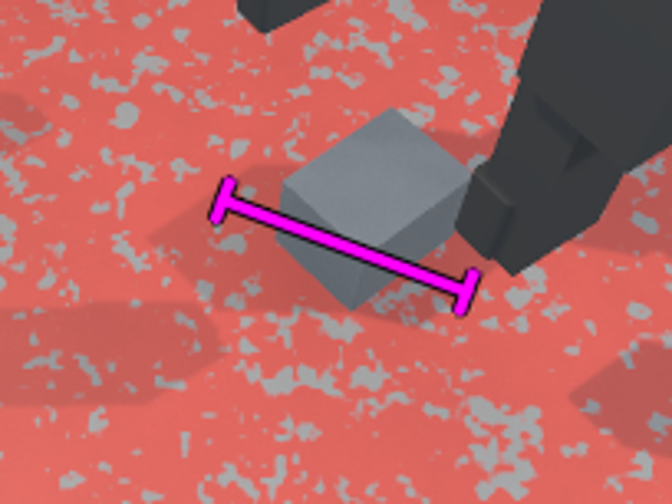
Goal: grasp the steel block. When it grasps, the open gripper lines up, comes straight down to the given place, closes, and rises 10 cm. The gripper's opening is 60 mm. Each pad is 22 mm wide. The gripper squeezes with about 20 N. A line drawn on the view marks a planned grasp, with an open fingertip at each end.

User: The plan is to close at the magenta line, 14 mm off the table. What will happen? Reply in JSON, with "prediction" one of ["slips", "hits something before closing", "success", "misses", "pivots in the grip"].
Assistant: {"prediction": "success"}
